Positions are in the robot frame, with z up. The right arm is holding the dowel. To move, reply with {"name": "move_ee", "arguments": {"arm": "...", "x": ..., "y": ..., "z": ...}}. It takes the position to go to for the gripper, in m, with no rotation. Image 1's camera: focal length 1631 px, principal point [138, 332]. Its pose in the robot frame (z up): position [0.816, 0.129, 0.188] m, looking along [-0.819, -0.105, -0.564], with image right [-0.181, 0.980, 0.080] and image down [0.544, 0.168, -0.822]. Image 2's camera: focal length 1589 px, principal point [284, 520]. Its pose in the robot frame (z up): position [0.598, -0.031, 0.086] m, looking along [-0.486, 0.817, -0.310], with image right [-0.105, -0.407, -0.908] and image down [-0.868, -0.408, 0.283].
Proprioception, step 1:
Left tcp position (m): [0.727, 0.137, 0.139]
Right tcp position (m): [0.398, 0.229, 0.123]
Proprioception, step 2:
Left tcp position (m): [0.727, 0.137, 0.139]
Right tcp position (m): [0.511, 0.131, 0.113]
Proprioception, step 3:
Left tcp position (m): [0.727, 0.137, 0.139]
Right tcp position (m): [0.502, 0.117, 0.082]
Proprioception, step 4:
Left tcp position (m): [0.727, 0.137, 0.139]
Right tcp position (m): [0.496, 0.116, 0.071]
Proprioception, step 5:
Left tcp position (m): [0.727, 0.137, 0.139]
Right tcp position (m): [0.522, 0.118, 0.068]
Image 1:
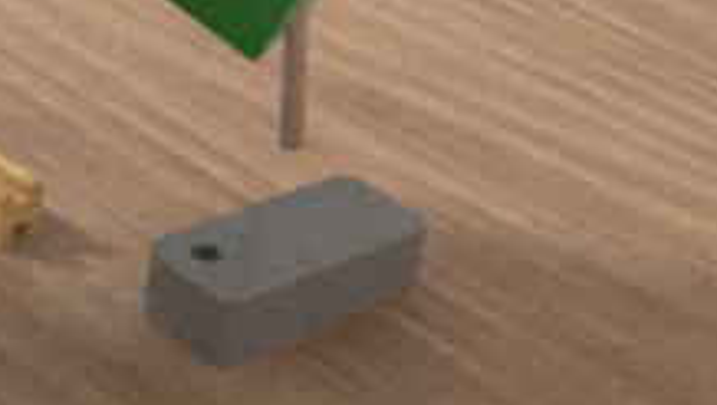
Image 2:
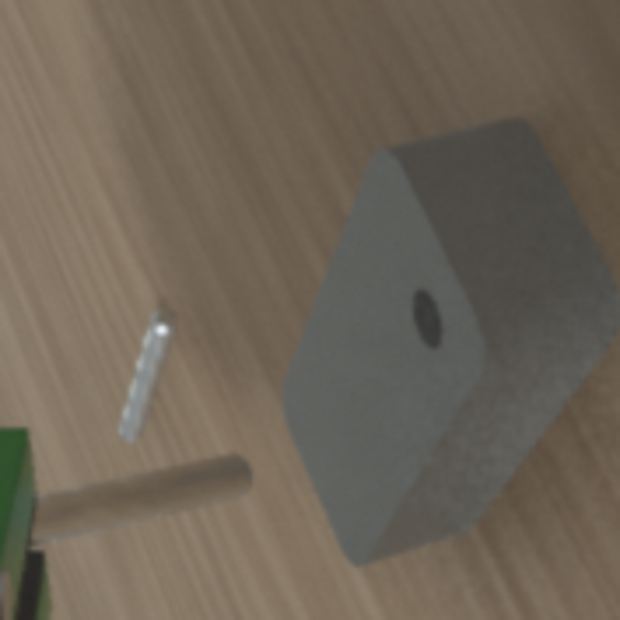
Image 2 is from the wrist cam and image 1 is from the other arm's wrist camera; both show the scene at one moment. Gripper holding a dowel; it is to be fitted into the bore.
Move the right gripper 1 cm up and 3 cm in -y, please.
{"name": "move_ee", "arguments": {"arm": "right", "x": 0.522, "y": 0.088, "z": 0.078}}
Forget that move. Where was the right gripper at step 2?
[0.511, 0.131, 0.113]
